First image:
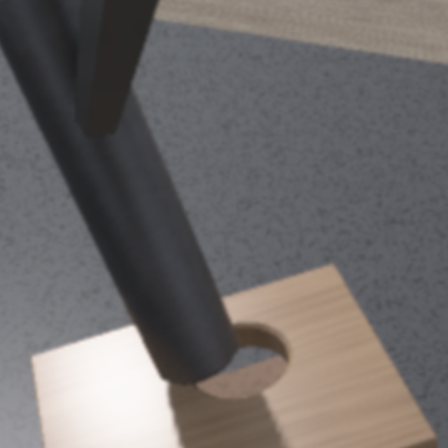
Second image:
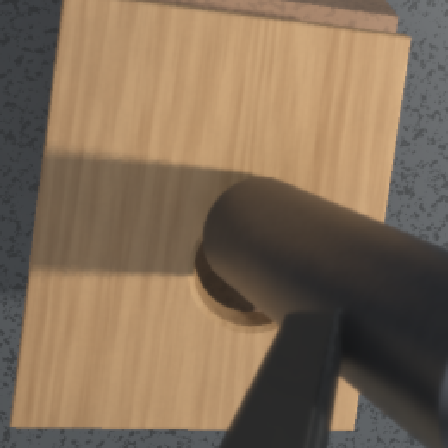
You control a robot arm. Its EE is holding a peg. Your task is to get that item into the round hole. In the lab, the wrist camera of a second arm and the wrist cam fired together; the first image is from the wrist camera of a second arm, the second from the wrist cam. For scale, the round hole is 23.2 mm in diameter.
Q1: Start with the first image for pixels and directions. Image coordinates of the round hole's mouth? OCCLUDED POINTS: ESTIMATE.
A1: (239, 358)
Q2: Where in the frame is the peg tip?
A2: (201, 363)
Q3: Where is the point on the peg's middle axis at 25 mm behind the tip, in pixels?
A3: (159, 270)
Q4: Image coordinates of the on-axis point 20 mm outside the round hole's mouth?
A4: (224, 295)
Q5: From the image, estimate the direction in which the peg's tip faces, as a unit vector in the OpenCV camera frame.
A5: [0.33, 0.83, 0.46]
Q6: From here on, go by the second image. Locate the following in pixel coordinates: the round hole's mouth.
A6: (256, 269)
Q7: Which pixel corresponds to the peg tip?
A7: (254, 229)
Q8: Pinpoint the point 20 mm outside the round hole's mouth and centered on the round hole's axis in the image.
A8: (259, 310)
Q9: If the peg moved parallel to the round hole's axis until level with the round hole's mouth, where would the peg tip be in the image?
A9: (253, 223)
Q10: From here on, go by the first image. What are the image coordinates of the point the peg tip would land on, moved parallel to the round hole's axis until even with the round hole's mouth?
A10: (205, 375)
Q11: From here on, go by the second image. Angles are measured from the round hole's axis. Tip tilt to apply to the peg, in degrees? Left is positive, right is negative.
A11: -17°
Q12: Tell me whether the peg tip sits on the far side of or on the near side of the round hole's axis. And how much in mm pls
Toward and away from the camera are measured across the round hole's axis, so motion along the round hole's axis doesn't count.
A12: 8.9 mm to the near side
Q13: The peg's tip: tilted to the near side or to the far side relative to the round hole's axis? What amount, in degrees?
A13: 4° to the far side
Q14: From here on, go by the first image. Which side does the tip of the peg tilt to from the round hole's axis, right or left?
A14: right
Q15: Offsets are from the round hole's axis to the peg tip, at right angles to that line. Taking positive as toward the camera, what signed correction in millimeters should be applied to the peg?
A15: -2.4 mm
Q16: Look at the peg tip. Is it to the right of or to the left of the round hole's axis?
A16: left
